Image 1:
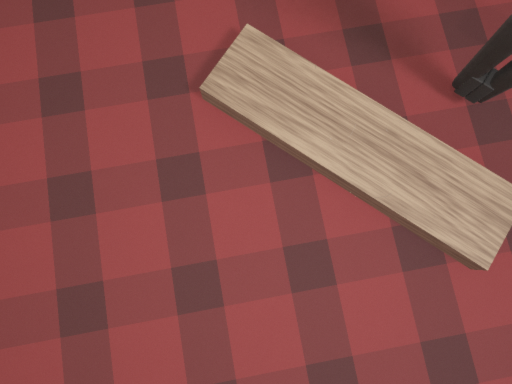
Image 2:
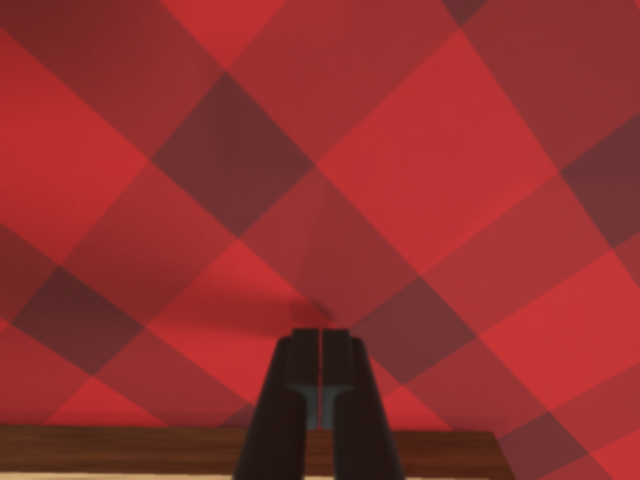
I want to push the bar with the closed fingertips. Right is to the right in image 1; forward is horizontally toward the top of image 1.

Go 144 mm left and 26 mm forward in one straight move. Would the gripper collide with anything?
Yes
